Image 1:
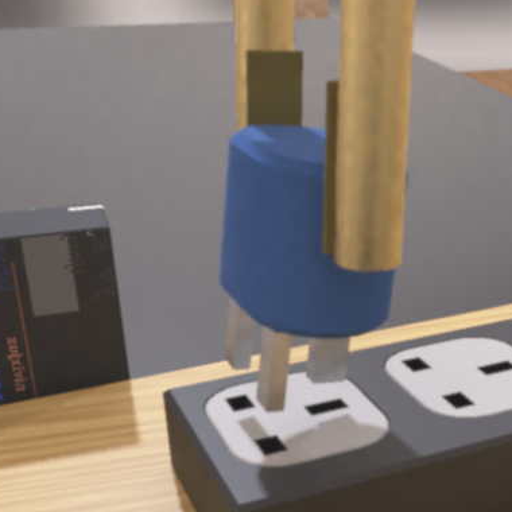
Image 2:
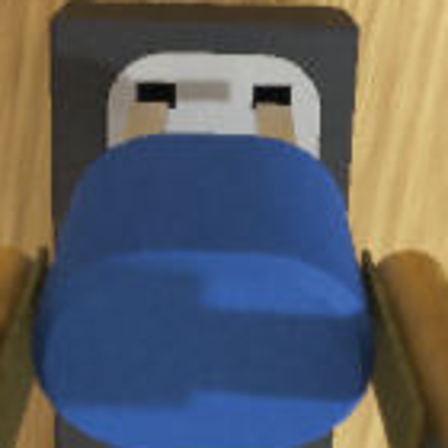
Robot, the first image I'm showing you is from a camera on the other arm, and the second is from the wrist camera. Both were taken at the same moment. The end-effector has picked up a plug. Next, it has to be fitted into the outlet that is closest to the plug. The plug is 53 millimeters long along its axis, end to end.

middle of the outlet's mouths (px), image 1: x=295, y=413
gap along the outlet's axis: 8 mm
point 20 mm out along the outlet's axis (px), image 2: x=213, y=183
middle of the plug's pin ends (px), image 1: x=293, y=382
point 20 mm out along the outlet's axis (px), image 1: x=290, y=332
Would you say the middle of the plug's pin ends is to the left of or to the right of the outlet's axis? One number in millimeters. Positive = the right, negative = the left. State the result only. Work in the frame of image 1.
0
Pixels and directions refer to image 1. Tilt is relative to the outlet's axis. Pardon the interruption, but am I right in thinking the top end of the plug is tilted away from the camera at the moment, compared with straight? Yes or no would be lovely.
Yes
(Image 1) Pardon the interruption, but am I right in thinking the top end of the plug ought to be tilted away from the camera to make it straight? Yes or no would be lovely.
No
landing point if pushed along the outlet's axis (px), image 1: x=295, y=414
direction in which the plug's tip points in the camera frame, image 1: [-0.14, 0.93, 0.33]
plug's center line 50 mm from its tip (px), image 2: x=203, y=351
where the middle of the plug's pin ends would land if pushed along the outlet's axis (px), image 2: x=210, y=144
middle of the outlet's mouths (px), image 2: x=212, y=144
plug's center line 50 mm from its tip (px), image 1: x=317, y=160
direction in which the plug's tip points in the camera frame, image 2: [0.01, -0.36, 0.93]
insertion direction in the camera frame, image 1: [0.00, 0.92, 0.39]
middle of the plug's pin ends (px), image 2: x=210, y=159
